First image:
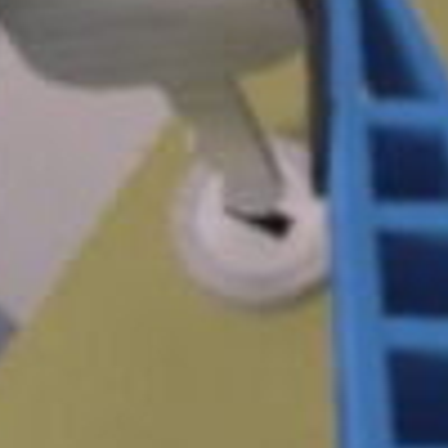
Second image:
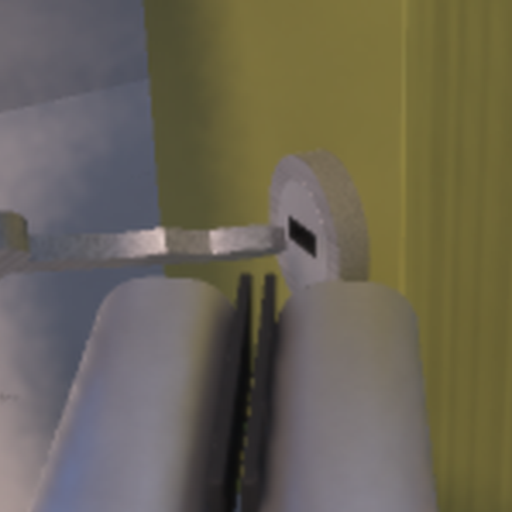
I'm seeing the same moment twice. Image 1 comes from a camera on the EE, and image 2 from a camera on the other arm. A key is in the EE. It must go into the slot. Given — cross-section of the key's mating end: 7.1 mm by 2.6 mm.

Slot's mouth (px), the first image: (259, 215)
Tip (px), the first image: (257, 202)
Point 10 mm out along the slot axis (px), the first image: (252, 166)
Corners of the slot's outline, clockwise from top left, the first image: (236, 188), (296, 219), (282, 242), (221, 211)
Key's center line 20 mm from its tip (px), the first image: (213, 120)
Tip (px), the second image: (281, 240)
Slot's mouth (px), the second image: (302, 236)
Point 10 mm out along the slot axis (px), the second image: (221, 252)
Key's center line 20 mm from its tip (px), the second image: (117, 249)
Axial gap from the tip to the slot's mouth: 2.7 mm
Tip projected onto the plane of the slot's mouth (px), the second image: (302, 236)
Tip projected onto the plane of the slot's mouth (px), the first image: (258, 215)

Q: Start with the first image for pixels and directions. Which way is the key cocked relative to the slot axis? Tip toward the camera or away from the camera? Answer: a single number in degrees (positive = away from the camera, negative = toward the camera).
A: +5

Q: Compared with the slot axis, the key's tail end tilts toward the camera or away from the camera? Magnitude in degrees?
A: 5 degrees toward

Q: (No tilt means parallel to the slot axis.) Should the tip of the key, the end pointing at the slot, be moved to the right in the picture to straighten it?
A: No

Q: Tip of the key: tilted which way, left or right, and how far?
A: 9° to the right

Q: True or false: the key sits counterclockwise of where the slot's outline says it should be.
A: True.

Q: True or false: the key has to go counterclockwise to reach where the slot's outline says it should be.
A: False.

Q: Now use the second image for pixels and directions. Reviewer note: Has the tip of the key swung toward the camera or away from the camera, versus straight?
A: The tip has swung 7° away from the camera.

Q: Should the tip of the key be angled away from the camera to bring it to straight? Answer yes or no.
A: no
